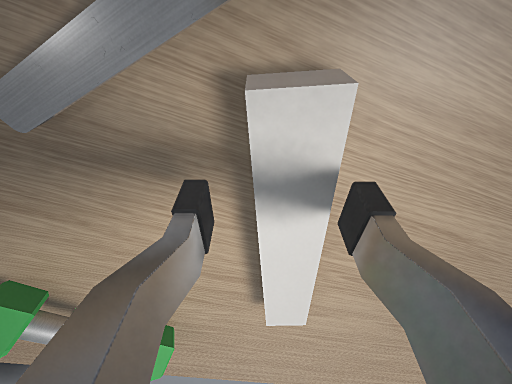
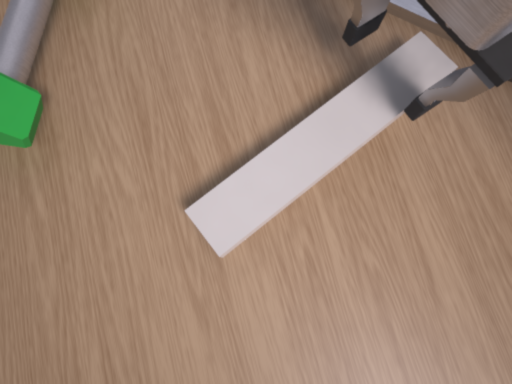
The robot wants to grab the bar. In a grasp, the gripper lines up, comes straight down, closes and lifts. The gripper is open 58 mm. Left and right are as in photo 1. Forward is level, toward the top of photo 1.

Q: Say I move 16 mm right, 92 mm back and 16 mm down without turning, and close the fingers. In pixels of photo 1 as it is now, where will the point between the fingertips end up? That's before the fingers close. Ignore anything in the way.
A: [289, 276]

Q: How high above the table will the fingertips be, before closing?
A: 14 mm

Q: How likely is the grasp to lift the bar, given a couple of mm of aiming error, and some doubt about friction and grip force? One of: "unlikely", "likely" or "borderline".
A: likely

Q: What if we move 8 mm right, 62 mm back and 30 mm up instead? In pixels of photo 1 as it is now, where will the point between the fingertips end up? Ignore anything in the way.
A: [289, 330]

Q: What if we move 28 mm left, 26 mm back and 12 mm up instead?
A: [217, 261]

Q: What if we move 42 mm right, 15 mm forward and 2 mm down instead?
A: [384, 173]

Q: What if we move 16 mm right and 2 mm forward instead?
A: [315, 201]

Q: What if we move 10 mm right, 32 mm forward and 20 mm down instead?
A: [304, 113]
